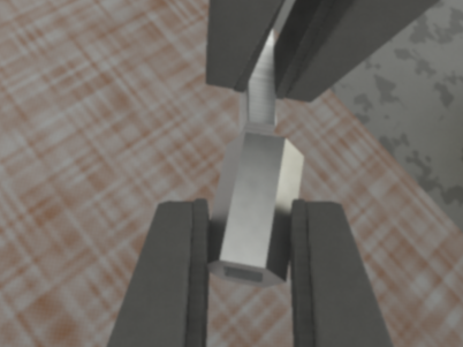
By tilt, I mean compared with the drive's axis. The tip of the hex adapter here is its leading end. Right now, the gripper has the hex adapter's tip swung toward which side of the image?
Right

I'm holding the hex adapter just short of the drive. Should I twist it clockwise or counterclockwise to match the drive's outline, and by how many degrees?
Clockwise, 17 degrees.

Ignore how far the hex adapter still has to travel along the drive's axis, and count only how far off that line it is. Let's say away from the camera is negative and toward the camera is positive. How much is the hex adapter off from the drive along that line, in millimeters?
+4.0 mm

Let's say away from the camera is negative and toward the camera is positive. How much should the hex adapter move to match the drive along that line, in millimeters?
-4.0 mm

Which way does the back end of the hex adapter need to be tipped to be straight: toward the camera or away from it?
The back end needs to be tipped toward the camera.

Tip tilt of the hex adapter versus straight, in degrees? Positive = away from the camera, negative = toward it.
-5°

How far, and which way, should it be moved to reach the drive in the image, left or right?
1.5 mm left
